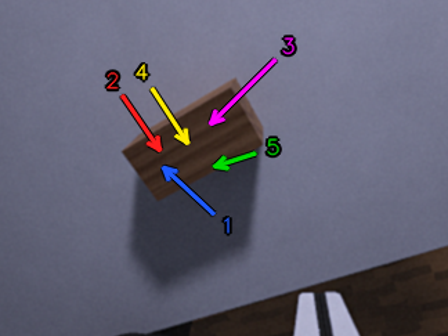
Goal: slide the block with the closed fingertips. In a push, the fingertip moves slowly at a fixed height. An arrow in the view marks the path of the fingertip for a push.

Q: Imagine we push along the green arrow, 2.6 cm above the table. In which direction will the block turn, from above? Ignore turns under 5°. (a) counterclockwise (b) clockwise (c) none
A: c
